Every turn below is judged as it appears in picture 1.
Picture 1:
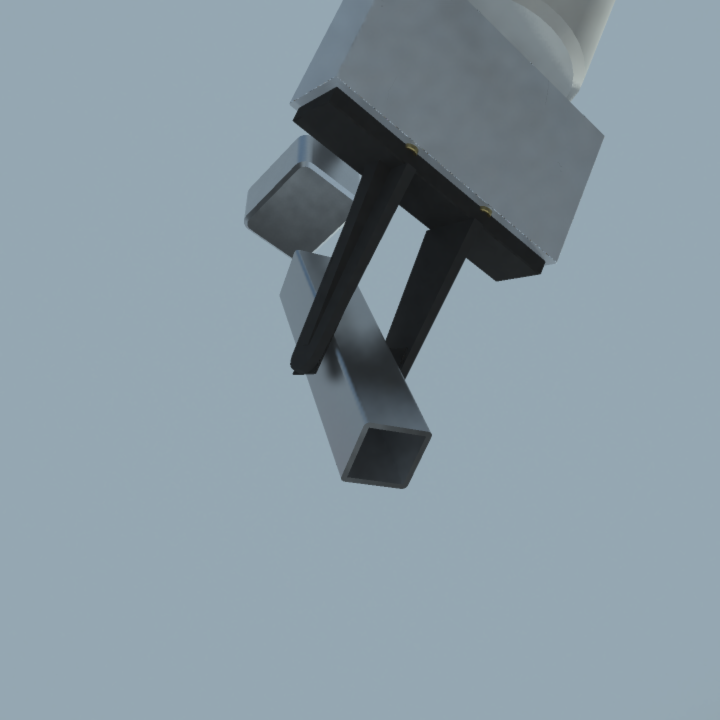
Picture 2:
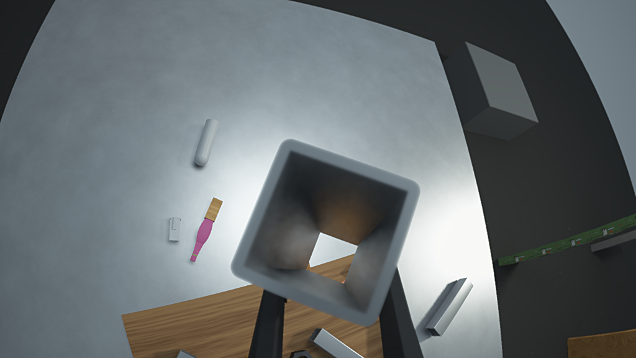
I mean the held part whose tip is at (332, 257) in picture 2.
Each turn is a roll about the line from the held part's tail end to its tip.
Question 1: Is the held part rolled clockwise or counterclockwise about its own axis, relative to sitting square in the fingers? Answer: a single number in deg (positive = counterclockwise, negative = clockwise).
20.9
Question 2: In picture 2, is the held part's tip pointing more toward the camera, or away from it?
away
